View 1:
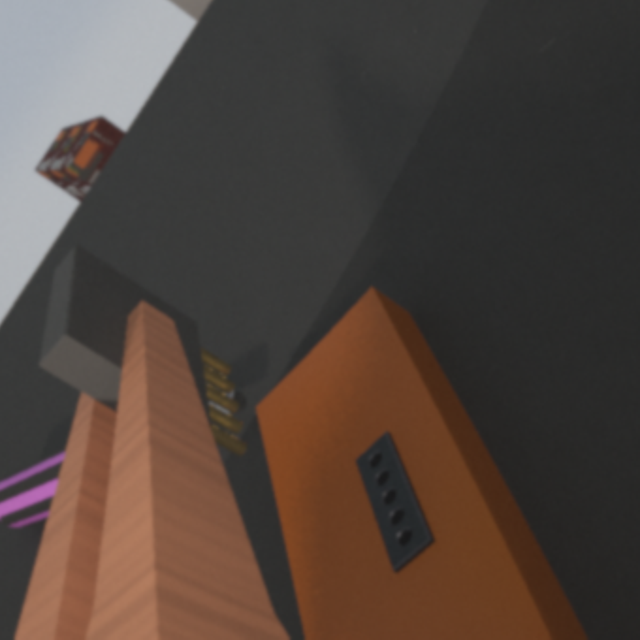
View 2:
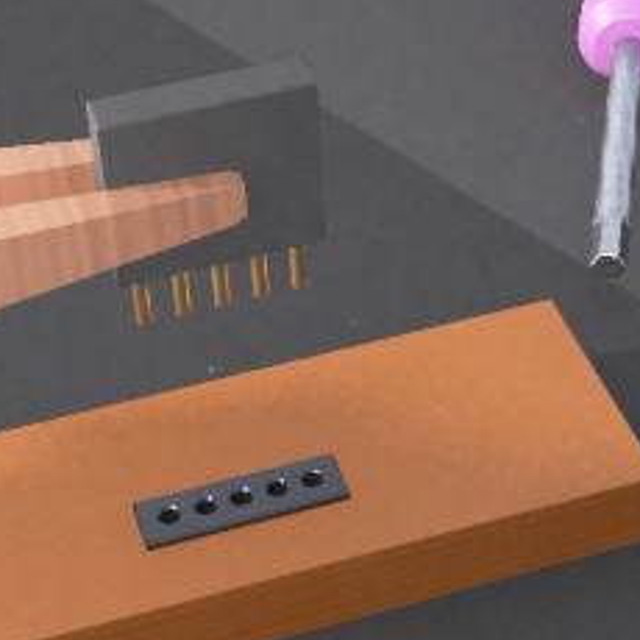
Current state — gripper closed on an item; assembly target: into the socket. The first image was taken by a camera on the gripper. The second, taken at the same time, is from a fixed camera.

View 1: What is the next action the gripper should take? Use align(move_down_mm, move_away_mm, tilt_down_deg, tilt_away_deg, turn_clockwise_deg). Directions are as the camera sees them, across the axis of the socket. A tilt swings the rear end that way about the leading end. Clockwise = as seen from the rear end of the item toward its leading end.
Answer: align(0.2, 0.2, 0, 0, 0)
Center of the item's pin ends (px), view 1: x=234, y=407
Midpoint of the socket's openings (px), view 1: x=388, y=496
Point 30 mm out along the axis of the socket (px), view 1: x=259, y=424
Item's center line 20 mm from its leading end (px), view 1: x=129, y=344
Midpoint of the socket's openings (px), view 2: x=241, y=496
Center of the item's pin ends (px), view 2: x=222, y=302
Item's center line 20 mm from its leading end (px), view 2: x=210, y=176
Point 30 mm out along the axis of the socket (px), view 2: x=225, y=332
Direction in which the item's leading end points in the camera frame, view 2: [0.04, 0.78, 0.63]
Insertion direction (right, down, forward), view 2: [0.04, 0.78, 0.63]
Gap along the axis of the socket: 35.4 mm
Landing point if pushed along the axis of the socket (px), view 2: x=241, y=497
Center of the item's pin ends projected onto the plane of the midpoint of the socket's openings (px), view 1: x=390, y=495
